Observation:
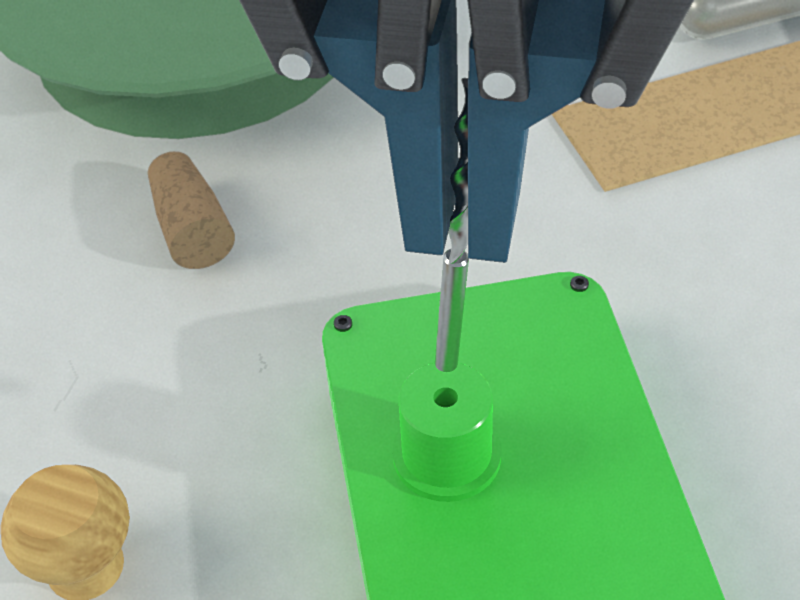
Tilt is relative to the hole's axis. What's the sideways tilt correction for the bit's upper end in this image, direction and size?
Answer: Left, 4°
